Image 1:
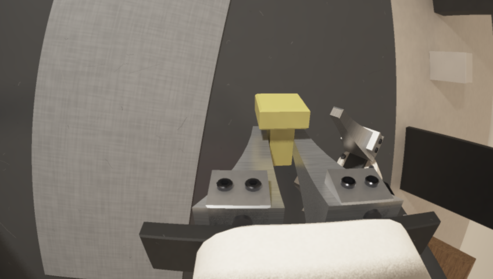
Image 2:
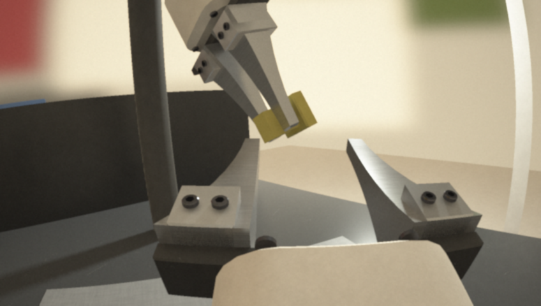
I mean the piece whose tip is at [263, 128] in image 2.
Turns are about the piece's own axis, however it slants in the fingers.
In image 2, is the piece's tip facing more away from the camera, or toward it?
Toward

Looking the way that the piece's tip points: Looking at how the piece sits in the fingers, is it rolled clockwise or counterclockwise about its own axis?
Counterclockwise
